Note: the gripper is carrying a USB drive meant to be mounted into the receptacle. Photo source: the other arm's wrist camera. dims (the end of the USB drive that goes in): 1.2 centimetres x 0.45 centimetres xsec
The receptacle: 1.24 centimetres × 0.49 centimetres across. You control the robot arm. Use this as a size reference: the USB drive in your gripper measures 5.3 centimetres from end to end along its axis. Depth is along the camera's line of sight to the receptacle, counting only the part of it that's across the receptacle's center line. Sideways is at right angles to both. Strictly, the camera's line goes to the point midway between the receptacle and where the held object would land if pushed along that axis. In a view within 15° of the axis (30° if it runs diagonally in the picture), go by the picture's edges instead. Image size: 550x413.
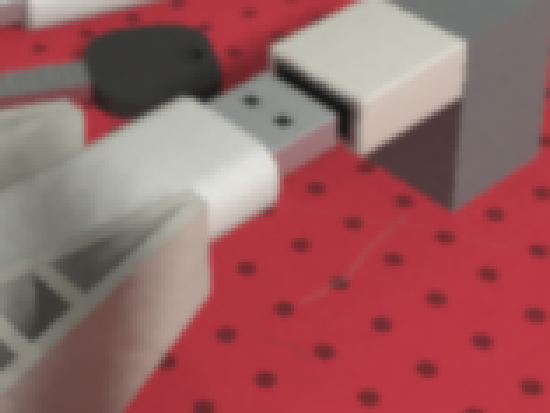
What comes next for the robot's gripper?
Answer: It's lined up and straight, so guide it straight in.

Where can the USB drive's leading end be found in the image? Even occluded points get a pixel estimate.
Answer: (301, 107)

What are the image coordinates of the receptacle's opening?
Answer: (313, 101)

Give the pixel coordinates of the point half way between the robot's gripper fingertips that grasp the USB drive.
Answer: (135, 193)

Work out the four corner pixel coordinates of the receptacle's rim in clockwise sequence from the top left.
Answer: (277, 62), (352, 107), (350, 141), (276, 95)

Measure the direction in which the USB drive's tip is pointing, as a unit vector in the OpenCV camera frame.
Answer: [0.76, -0.31, 0.58]

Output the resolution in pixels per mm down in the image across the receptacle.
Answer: 8.5

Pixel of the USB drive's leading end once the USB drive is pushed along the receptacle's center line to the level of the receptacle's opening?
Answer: (312, 101)

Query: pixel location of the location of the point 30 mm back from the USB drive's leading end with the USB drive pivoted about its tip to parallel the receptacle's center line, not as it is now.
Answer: (104, 217)
